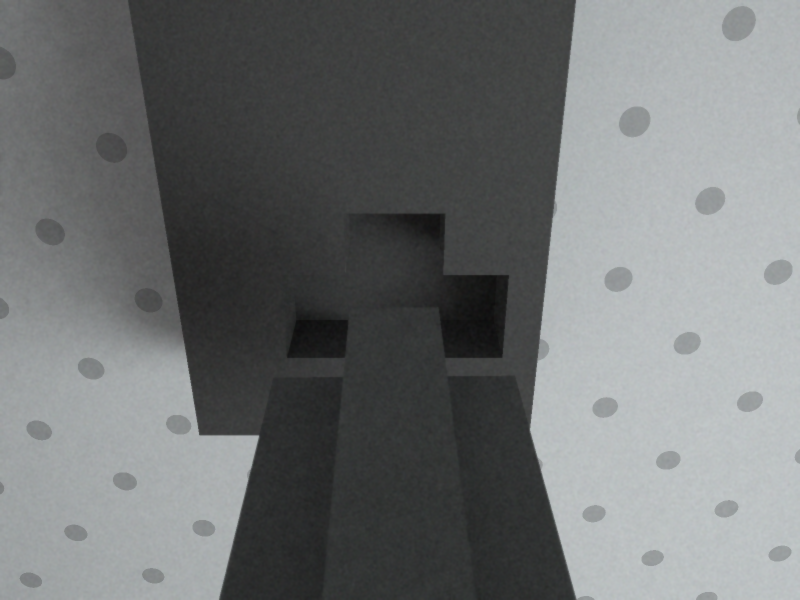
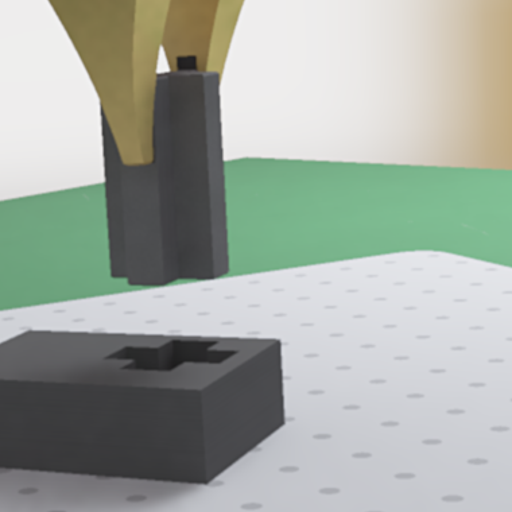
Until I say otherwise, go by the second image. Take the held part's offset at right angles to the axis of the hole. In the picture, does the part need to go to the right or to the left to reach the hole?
It needs to go to the left.
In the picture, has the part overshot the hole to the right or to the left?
It has overshot to the right.
